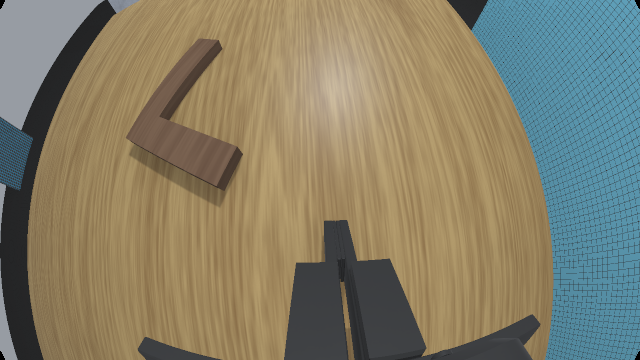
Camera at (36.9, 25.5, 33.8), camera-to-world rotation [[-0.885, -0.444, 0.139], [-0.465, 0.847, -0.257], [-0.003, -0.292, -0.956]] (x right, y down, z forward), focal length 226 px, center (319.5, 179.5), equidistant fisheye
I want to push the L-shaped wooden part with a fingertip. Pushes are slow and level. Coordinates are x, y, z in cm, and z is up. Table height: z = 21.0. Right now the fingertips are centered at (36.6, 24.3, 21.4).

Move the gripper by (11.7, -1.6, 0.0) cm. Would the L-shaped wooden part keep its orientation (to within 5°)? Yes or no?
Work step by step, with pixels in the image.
The push goes from (335, 231) to (197, 127).
In the image, it goes mostly left.
The center of mass is at (177, 109).
The push's line passes through the center of mass.
Pushing left, through the center of mass, slides it with almost no turn.
Answer: Yes
